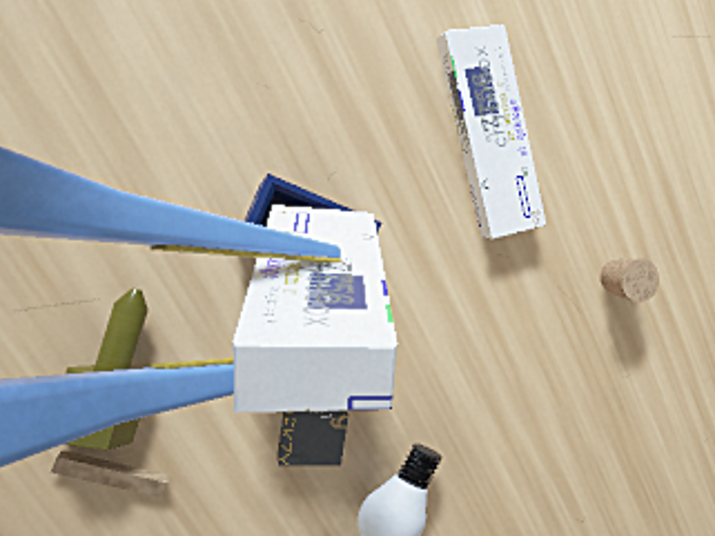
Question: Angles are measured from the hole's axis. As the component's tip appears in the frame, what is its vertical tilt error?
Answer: Tip tilted up

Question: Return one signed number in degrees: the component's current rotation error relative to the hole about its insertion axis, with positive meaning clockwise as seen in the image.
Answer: -20.6

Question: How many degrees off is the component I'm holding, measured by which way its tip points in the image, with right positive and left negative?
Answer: 7.6°
